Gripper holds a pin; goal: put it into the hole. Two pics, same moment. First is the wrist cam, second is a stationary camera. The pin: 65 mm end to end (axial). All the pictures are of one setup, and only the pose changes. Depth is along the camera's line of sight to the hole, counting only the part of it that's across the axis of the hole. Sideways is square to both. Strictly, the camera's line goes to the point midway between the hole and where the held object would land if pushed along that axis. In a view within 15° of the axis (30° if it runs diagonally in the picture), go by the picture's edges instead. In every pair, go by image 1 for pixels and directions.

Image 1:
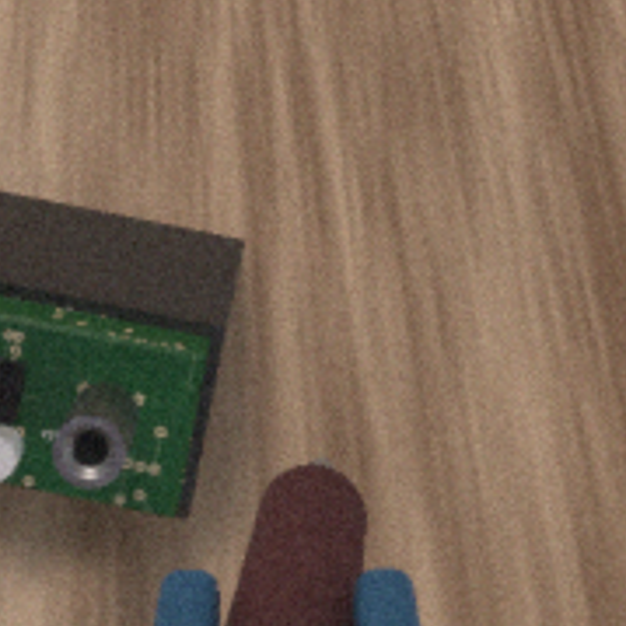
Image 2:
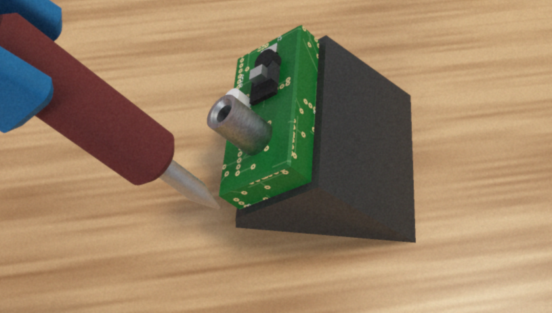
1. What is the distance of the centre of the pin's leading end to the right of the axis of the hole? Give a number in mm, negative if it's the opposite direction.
32.8

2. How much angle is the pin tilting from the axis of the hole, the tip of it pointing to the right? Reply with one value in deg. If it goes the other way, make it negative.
4

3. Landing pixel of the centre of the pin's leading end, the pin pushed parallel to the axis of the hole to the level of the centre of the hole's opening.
[324, 452]

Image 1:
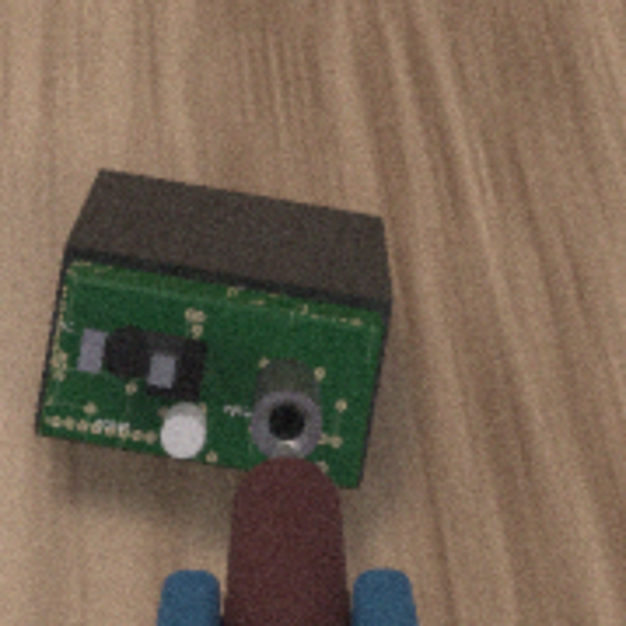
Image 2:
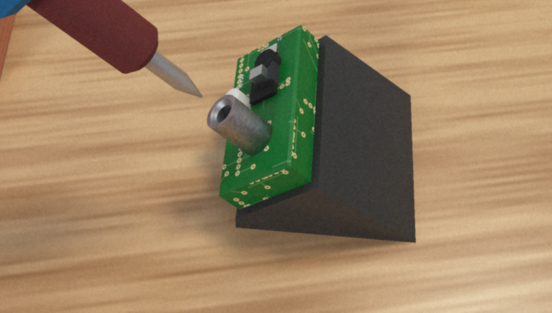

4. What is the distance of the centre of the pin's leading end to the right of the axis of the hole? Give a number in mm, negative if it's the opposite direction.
0.0

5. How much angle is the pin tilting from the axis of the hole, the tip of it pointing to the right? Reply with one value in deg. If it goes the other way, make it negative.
0

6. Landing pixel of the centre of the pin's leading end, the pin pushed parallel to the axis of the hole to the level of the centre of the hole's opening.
[286, 425]

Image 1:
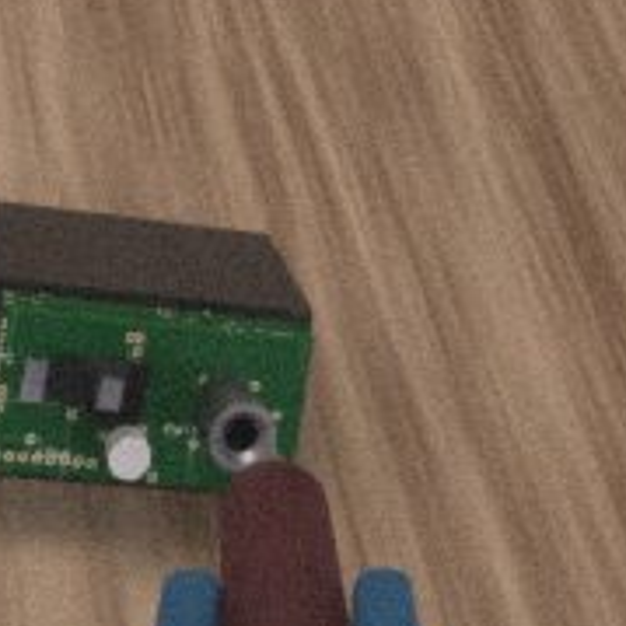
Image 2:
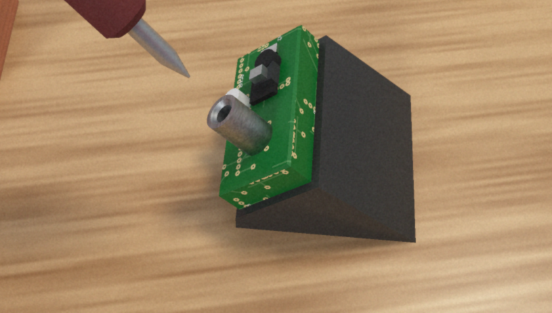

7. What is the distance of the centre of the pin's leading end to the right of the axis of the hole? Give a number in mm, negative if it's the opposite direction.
2.2

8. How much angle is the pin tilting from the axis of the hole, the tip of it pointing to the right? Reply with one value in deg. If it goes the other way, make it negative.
10

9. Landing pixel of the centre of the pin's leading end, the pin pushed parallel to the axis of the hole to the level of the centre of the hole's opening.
[247, 416]

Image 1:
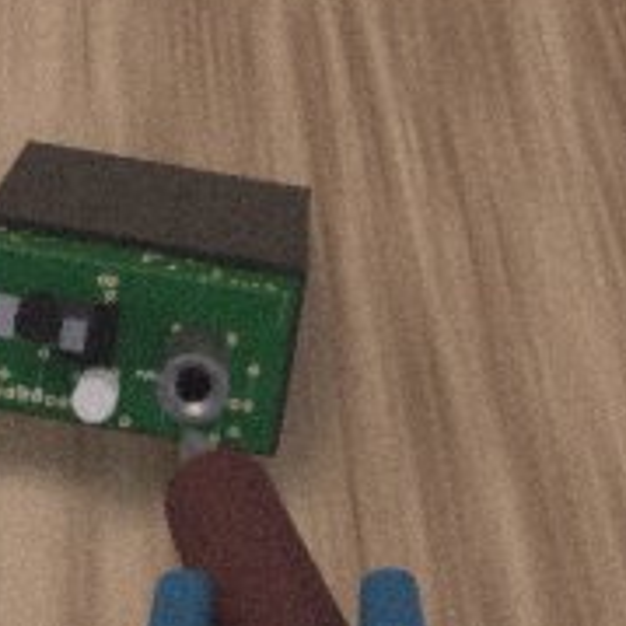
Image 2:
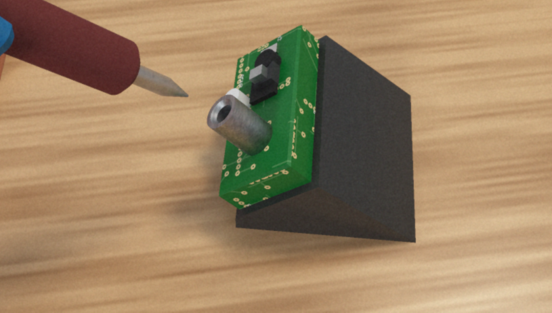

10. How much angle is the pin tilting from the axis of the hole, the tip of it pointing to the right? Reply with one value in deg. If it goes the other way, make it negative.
-15

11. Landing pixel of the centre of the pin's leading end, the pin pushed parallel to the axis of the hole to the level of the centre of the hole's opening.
[192, 405]

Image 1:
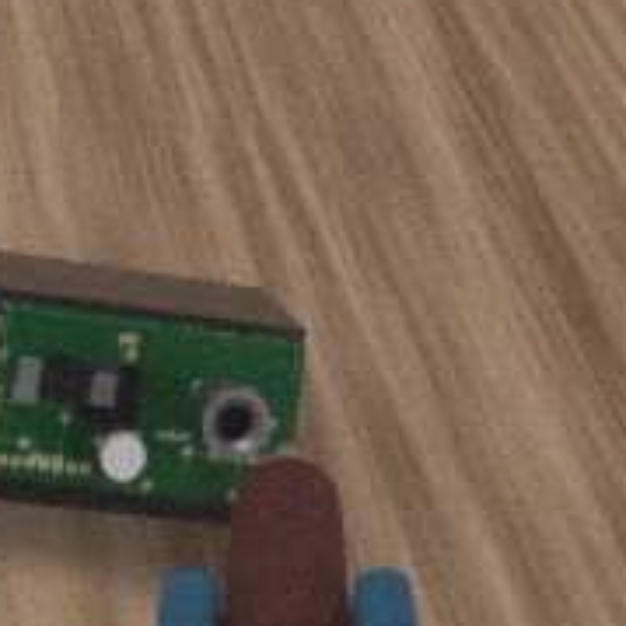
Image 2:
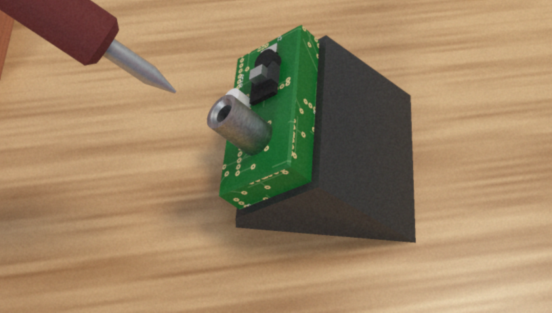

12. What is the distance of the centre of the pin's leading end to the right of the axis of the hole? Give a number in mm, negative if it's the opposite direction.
3.9

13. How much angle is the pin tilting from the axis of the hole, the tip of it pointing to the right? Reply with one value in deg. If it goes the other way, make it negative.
13

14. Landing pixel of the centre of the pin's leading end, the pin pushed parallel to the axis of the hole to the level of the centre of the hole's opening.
[262, 429]
